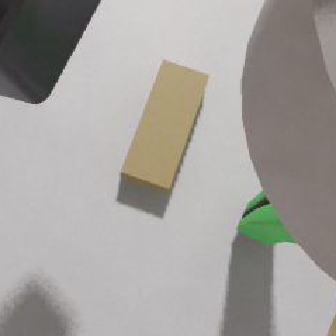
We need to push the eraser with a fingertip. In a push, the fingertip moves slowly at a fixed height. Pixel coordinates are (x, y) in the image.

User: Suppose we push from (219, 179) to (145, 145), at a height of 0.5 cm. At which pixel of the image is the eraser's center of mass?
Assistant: (164, 127)

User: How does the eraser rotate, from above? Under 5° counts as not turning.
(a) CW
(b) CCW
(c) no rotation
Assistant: a
